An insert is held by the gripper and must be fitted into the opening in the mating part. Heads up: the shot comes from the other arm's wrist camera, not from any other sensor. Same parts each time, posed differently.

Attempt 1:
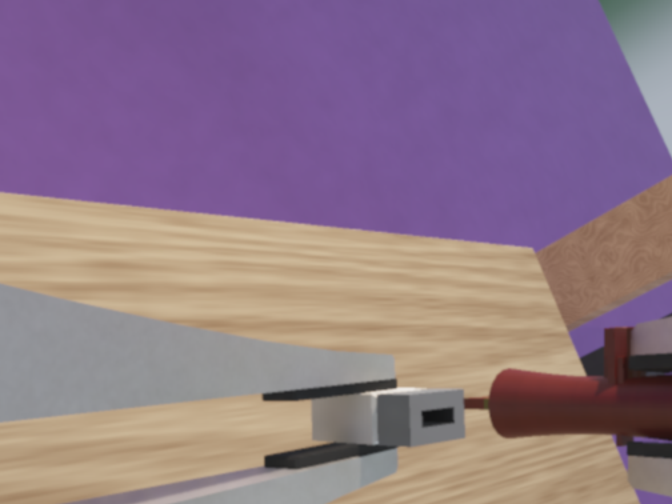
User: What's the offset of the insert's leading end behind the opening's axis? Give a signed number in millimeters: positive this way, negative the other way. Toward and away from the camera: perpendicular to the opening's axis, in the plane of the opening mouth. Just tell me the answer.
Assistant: -2.8
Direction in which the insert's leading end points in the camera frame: [-0.77, 0.03, 0.64]

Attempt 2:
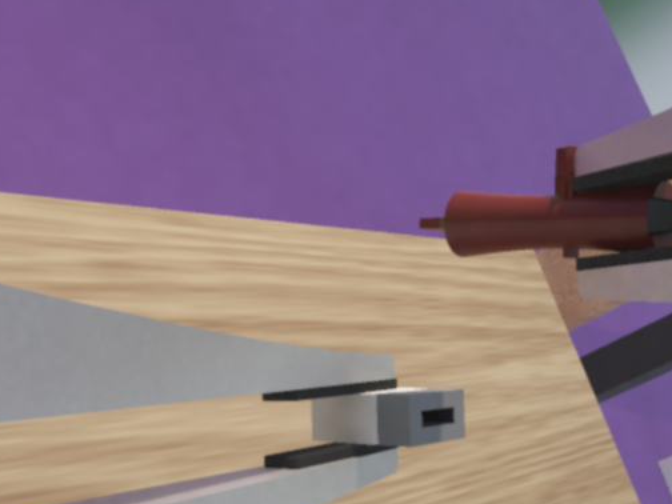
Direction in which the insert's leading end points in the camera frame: [-0.82, -0.04, 0.58]

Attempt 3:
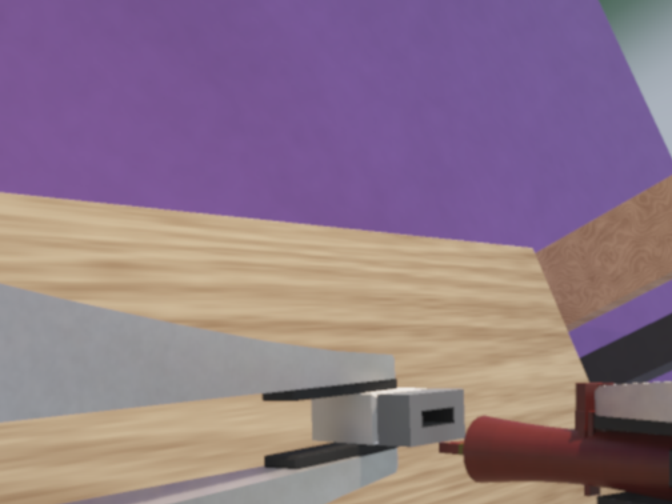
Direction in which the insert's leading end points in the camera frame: [-0.80, 0.02, 0.61]

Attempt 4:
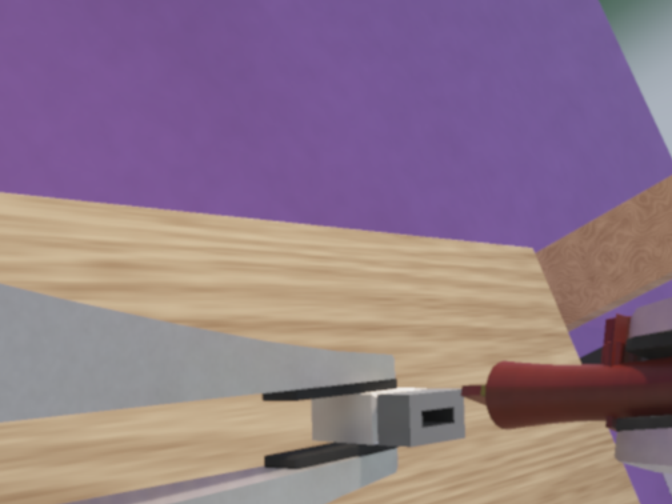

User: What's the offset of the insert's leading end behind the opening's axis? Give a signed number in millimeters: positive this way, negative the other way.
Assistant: -0.3
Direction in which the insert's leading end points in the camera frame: [-0.77, 0.07, 0.63]

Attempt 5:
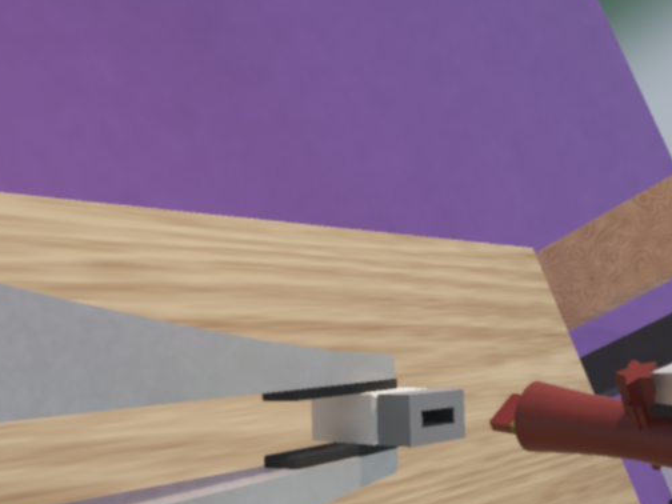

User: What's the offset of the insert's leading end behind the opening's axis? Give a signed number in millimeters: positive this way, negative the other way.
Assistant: -0.4
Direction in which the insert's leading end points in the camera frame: [-0.77, -0.06, 0.63]

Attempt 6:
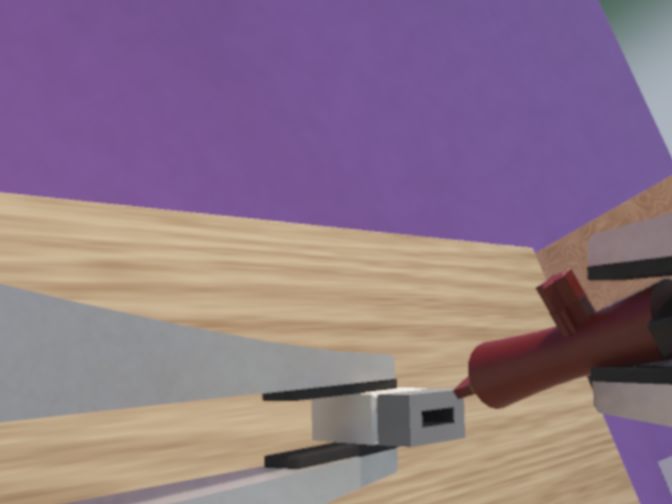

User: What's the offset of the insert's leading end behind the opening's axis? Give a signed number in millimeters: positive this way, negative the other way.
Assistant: -0.4
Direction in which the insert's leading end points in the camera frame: [-0.66, 0.26, 0.71]

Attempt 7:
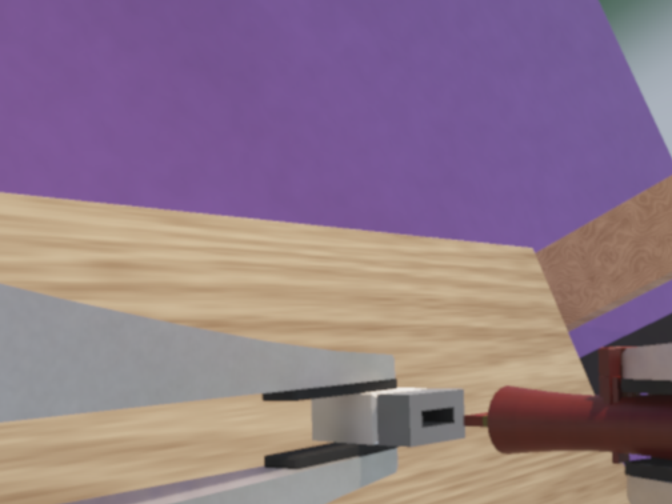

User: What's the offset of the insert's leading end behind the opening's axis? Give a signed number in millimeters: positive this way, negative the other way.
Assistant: 0.0
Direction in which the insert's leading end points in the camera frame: [-0.77, 0.03, 0.64]

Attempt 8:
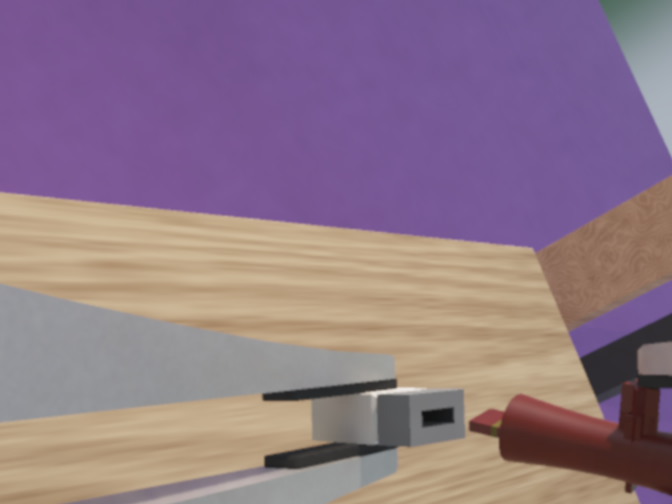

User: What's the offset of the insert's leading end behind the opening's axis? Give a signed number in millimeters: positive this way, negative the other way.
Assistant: +0.1
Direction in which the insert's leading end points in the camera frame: [-0.87, -0.16, 0.48]
